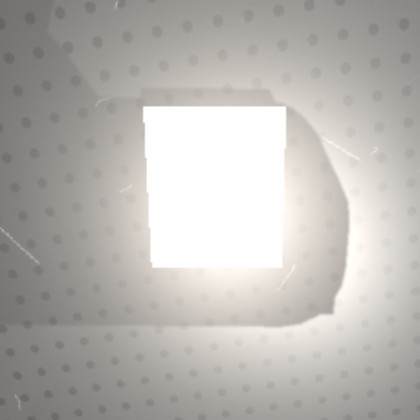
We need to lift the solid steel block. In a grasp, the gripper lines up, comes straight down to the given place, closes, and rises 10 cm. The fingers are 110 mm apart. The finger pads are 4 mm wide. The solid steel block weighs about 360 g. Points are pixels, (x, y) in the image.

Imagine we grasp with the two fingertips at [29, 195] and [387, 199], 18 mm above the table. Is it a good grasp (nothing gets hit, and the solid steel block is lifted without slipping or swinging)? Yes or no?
Yes
